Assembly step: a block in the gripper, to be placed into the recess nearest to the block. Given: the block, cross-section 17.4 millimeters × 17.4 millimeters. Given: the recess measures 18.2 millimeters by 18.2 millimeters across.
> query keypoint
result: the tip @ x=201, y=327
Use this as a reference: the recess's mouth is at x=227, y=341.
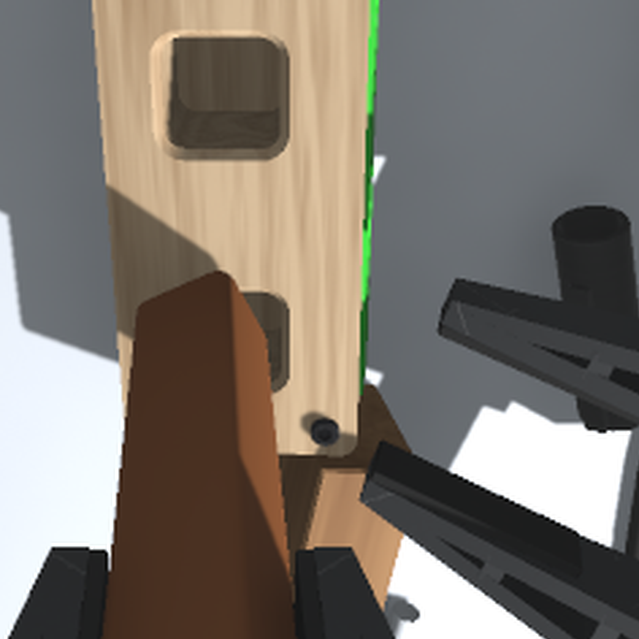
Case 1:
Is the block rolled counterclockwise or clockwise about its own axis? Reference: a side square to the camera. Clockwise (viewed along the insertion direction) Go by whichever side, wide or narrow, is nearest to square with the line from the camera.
counterclockwise
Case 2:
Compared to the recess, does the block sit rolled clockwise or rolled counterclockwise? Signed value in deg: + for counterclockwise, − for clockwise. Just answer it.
+24
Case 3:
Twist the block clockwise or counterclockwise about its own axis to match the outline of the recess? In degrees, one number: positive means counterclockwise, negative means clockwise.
-24
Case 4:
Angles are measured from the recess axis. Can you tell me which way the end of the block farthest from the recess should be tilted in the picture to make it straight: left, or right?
Left
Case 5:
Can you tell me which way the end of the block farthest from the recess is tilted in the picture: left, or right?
Right
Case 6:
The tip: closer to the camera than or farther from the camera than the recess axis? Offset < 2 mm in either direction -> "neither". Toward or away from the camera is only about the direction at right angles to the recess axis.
closer
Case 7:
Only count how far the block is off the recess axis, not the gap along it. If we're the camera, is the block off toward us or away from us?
toward us
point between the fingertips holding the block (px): x=201, y=587
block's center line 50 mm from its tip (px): x=201, y=549
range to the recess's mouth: 18.1 cm
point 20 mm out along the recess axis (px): x=215, y=414
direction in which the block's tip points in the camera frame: [0.00, -0.40, 0.91]
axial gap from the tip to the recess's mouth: 2.9 mm
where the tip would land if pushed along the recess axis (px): x=203, y=318
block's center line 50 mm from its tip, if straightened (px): x=155, y=547
